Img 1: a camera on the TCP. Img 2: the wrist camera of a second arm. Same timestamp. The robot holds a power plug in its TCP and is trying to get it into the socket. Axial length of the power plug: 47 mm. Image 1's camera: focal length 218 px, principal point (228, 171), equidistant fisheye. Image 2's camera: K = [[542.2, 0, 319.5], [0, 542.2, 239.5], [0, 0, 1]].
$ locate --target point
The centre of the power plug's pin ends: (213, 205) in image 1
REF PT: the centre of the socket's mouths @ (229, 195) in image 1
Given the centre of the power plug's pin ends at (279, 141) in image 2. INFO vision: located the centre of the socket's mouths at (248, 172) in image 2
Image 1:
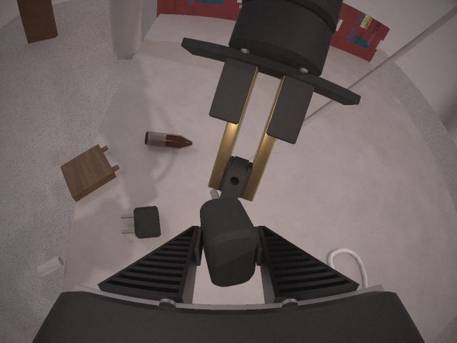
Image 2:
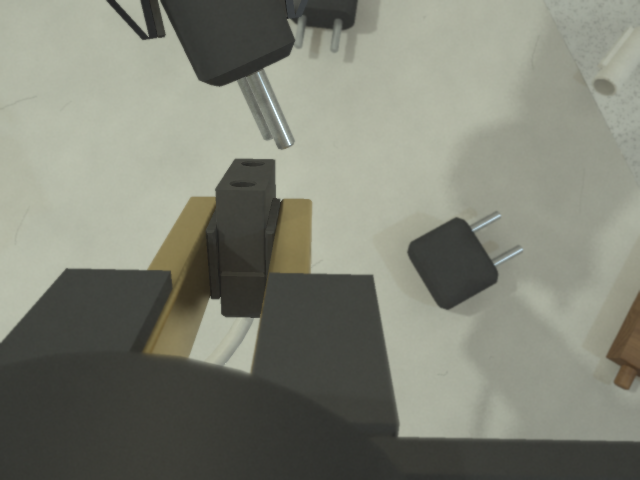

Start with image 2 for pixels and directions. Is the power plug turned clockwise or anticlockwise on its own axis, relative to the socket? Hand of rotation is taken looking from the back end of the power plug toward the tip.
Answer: anticlockwise
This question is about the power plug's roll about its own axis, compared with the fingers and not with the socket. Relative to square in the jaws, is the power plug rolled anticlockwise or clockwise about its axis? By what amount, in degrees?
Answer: 0°
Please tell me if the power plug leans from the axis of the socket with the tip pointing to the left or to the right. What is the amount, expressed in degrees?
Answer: 24° right
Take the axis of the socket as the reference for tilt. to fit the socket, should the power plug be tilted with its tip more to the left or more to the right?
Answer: left
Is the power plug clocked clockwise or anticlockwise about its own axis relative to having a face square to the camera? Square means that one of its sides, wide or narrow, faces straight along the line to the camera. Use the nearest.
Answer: anticlockwise
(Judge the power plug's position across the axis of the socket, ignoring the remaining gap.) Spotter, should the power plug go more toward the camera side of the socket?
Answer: Yes
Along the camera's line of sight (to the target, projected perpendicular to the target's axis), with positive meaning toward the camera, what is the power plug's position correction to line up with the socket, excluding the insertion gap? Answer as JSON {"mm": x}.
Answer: {"mm": 6.2}
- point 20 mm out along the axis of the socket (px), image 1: (223, 212)
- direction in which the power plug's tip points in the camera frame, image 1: [-0.25, -0.42, 0.87]
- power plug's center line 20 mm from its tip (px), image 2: (243, 63)
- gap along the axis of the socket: 6.2 mm
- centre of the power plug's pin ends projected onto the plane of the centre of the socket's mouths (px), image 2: (279, 166)
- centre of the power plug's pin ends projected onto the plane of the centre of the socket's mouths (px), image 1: (216, 200)
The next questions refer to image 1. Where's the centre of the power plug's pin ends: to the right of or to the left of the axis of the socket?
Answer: left
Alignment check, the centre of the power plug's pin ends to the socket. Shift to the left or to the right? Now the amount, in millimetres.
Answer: 6.5 mm right
